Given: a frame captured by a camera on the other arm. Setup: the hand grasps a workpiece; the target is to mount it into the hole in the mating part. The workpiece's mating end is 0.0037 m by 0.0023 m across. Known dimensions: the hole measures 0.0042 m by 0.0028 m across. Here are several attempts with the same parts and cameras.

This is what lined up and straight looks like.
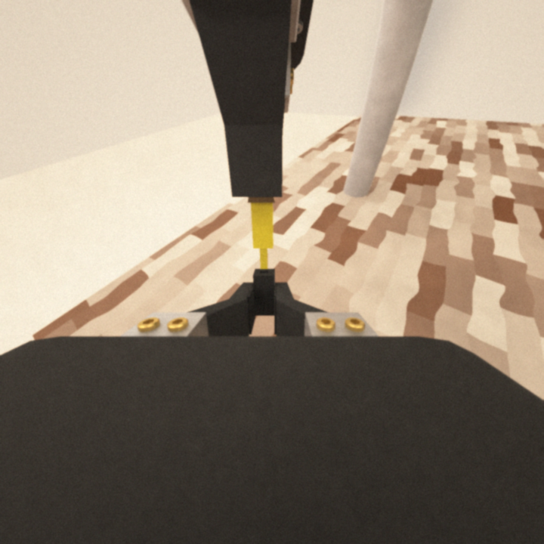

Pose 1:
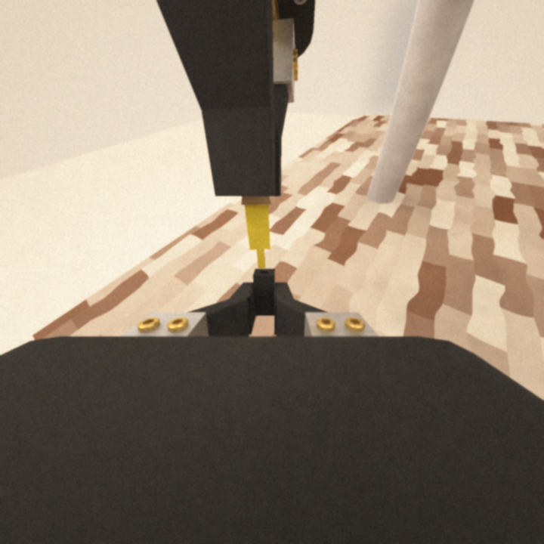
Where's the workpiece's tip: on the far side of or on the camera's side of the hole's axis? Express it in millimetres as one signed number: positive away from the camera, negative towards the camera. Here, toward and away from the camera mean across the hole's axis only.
-0.9
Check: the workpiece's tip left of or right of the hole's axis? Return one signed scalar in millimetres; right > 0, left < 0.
-1.2
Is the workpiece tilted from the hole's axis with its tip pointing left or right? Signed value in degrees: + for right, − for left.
2
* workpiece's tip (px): (261, 266)
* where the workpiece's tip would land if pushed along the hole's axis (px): (262, 272)
